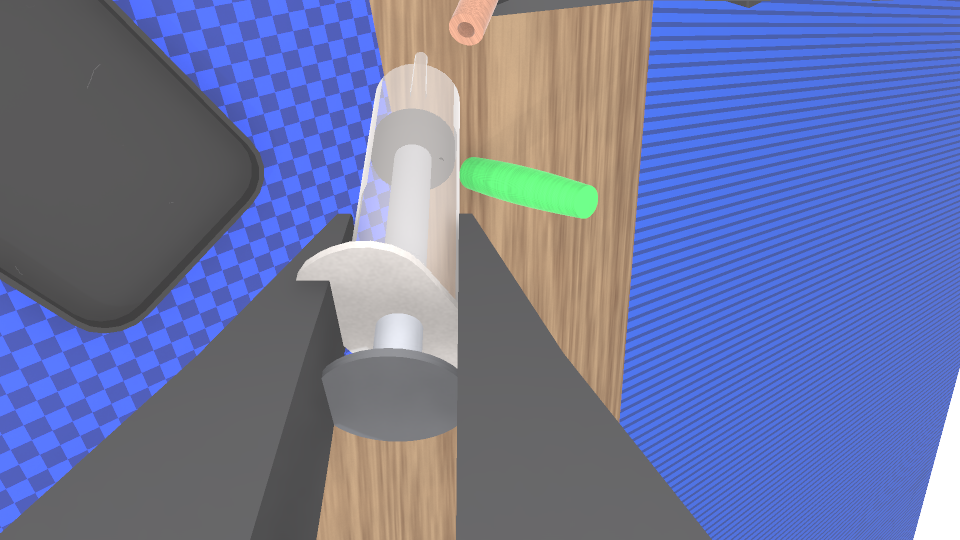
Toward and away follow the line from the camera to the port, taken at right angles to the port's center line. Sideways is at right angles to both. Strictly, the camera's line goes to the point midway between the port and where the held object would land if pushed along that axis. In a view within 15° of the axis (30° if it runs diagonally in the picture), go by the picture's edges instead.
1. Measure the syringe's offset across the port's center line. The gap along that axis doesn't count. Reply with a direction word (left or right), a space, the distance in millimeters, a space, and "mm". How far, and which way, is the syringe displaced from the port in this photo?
left 7.5 mm

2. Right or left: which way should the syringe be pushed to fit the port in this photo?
It should be pushed to the right.

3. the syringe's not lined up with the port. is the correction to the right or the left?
to the right

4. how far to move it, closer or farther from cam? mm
closer, 9.5 mm

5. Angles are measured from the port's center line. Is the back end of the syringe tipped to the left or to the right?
right

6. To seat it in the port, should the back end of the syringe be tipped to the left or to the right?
left

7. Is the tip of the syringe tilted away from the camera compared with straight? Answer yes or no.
yes
